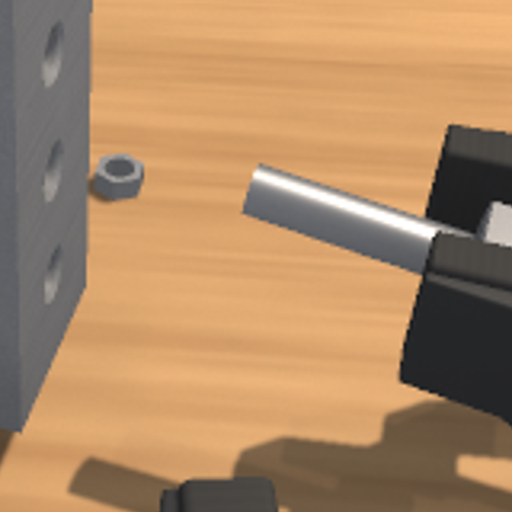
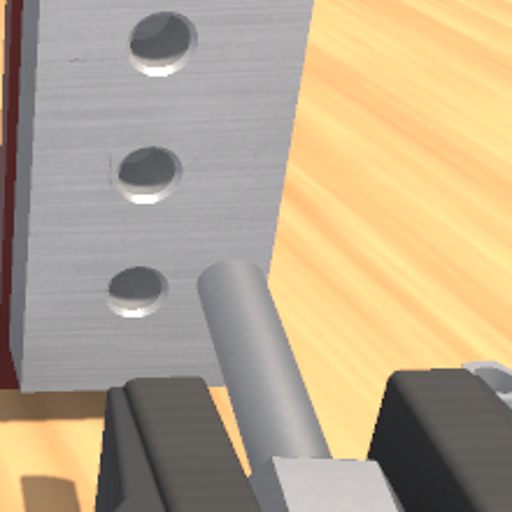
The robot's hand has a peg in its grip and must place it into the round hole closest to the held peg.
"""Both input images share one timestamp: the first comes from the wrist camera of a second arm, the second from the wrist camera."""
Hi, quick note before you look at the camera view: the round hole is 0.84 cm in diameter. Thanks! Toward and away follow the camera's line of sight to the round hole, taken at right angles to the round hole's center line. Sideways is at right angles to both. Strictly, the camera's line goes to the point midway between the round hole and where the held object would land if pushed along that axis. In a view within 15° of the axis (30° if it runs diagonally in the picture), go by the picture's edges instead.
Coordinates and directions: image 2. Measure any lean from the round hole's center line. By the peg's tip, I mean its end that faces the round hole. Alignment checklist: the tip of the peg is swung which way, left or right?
right

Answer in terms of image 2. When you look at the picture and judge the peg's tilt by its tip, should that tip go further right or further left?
The tip should go further left.

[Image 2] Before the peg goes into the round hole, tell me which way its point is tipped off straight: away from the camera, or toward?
Toward

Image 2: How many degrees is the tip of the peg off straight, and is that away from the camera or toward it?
3°, toward the camera

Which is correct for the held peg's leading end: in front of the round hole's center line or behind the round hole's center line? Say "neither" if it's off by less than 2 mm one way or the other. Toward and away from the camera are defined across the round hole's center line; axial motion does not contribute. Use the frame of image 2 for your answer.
neither
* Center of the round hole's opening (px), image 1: [53, 171]
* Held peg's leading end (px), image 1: [251, 188]
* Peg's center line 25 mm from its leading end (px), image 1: [414, 243]
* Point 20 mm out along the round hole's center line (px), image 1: [177, 195]
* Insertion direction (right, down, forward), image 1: [-0.95, -0.18, 0.25]
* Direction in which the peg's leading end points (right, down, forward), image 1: [-0.92, -0.31, 0.25]
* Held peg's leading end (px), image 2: [230, 283]
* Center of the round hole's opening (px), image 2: [148, 175]
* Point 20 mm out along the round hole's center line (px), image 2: [188, 251]
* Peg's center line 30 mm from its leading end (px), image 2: [297, 483]
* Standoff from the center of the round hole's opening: 30.9 mm
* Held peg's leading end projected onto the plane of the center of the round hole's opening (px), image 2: [161, 159]
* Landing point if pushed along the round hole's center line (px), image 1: [56, 151]
